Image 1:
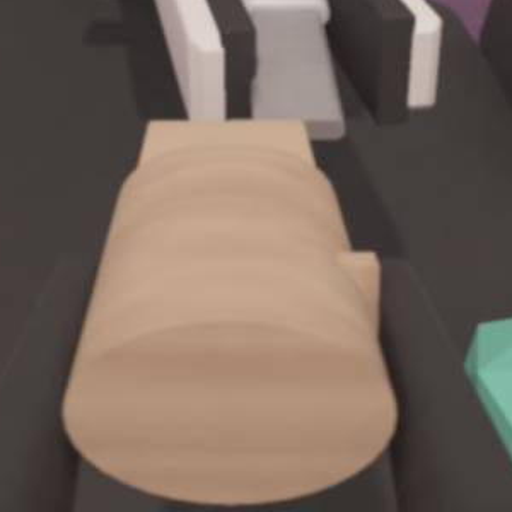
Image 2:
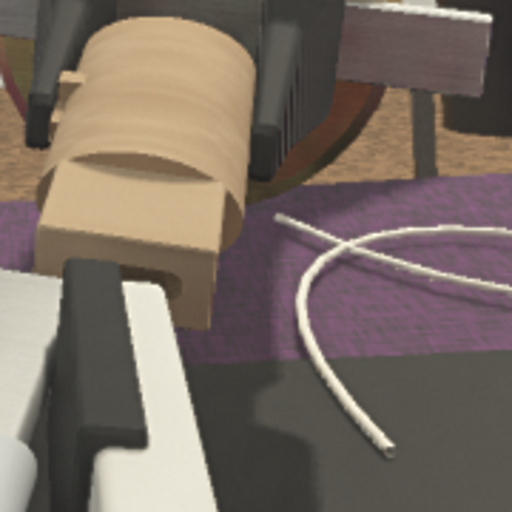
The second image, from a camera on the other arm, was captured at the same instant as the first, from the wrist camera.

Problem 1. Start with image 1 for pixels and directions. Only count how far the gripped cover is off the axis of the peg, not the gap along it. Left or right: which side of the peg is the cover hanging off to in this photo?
left

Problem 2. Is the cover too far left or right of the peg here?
left

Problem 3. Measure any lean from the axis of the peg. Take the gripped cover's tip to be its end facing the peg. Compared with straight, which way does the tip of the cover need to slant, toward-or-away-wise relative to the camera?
Toward the camera

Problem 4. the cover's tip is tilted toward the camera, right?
no

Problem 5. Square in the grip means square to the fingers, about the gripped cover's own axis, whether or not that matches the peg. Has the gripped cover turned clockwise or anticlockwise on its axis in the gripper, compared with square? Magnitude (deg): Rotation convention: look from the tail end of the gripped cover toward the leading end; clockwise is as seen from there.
0°

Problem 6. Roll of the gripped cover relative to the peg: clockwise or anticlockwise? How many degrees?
0°

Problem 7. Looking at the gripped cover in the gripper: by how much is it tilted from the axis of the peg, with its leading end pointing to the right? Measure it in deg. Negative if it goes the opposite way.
-1
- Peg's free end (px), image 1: [299, 129]
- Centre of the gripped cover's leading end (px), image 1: [226, 159]
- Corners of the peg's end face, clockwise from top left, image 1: [254, 120], [344, 120], [343, 139], [254, 139]
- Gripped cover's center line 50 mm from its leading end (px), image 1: [228, 353]
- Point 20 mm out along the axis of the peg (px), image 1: [309, 210]
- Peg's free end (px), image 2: [25, 286]
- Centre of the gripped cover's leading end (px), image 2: [122, 279]
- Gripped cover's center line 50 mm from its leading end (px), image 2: [162, 92]
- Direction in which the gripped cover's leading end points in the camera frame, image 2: [-0.19, 0.37, -0.91]
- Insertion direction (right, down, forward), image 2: [-0.18, 0.16, -0.97]
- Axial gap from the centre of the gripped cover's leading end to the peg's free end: 7 mm
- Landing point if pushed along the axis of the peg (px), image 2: [115, 303]
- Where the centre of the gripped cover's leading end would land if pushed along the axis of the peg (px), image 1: [226, 132]
